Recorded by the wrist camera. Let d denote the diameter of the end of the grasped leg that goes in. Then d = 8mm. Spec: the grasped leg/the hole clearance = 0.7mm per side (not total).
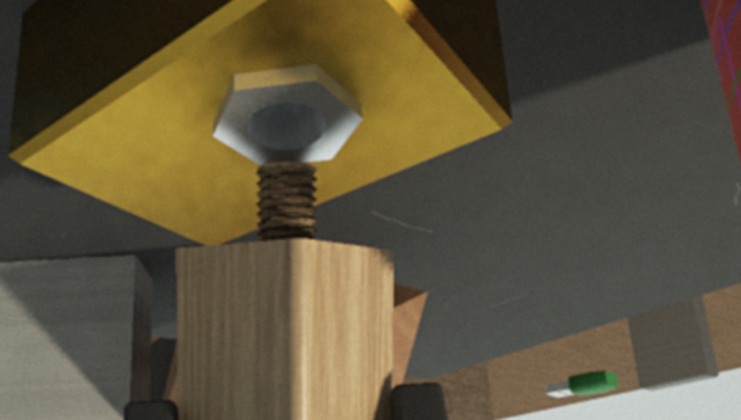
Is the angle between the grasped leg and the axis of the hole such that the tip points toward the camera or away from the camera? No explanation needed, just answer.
toward
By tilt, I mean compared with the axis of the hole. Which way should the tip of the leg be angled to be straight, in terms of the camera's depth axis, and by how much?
Away from the camera, 20°
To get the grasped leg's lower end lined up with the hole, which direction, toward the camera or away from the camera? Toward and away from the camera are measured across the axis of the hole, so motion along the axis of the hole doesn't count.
toward
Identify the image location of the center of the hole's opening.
(286, 127)
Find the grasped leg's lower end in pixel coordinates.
(286, 167)
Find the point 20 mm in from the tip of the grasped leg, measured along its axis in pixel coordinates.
(286, 325)
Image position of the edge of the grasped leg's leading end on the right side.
(316, 167)
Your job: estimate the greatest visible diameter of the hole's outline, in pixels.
78 px
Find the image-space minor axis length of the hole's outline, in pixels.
47 px
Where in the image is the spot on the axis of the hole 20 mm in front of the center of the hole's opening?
(291, 283)
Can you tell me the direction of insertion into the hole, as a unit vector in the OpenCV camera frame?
[-0.03, -0.96, 0.28]
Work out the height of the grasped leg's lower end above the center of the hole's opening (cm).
0.18 cm
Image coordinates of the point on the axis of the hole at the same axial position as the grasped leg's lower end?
(287, 140)
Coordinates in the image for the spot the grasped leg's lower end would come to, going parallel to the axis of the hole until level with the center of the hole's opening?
(286, 155)
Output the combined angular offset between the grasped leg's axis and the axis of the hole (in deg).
20°
